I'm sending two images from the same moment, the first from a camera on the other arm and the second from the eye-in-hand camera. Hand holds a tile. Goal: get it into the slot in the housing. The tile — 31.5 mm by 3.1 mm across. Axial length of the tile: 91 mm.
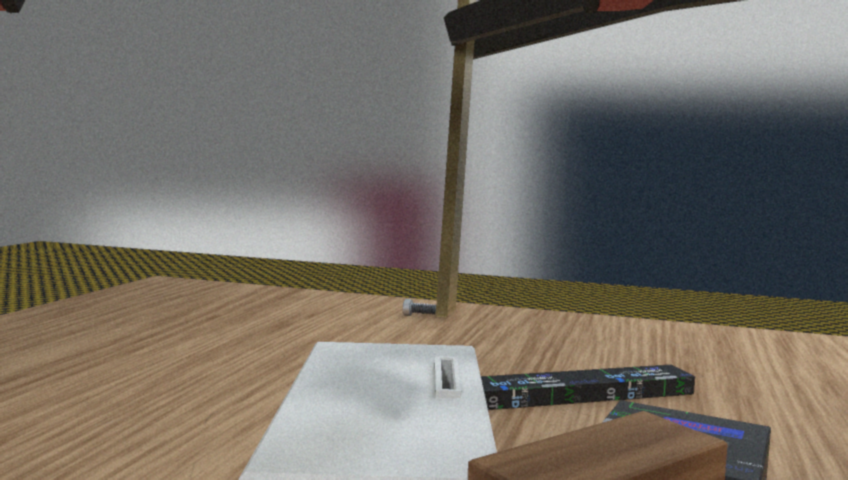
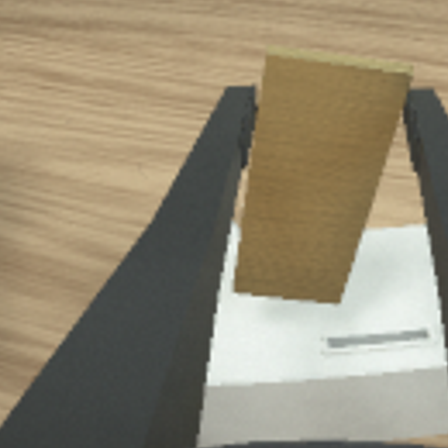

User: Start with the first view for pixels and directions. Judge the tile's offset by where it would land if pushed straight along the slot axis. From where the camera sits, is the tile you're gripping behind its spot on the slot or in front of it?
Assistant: In front

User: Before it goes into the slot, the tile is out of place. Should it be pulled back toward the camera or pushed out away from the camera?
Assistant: Pushed out

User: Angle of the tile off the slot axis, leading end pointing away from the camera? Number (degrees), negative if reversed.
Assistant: -9

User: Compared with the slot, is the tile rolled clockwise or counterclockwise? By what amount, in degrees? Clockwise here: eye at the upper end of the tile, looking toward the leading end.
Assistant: 6° clockwise

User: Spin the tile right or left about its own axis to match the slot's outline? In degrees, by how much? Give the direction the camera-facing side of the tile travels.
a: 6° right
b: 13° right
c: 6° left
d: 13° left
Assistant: a

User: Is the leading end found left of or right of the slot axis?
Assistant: Left

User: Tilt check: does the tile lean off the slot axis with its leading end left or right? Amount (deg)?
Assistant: 2° left
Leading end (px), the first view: (446, 313)
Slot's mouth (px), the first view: (447, 372)
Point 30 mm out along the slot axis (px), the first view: (449, 279)
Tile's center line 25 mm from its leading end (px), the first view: (452, 223)
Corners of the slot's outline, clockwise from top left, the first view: (440, 357), (451, 358), (454, 388), (442, 388)
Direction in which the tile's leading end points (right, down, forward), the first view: [-0.07, 1.00, -0.03]
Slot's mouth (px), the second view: (378, 337)
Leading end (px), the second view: (286, 295)
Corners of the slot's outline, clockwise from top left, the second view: (327, 337), (427, 327), (429, 337), (328, 347)
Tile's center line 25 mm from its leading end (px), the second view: (297, 245)
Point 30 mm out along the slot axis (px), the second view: (384, 283)
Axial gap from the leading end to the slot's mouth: 25.5 mm
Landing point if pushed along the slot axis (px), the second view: (289, 341)
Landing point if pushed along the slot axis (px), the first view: (443, 402)
